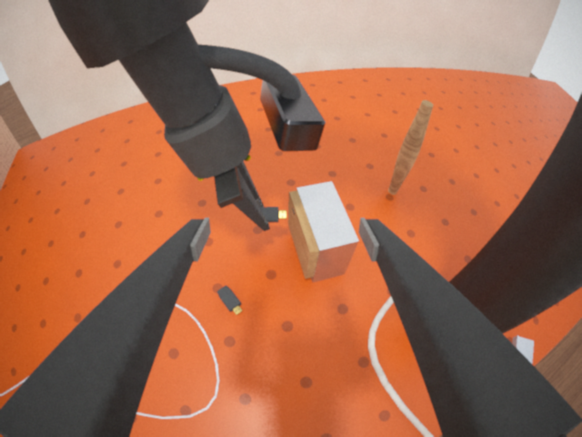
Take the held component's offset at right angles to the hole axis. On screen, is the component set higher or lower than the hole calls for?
lower
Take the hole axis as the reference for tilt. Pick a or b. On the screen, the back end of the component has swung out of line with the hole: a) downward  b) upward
b
